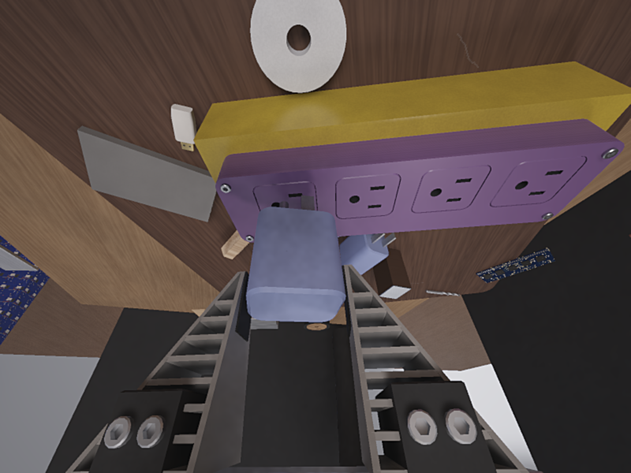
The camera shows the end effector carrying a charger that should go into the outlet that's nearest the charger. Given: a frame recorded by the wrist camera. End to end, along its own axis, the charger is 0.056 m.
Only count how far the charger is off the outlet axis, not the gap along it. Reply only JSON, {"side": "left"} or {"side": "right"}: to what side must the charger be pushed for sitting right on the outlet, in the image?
{"side": "left"}
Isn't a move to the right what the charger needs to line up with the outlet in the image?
No
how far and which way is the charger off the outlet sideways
4 mm right
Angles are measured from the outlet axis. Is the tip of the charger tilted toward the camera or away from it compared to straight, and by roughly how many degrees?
Away from the camera, 2°
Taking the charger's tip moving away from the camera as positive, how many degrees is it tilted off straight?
2°
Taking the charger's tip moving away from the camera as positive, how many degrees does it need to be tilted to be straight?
-2°
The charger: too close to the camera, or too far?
Too close
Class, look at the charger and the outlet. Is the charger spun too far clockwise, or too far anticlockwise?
clockwise
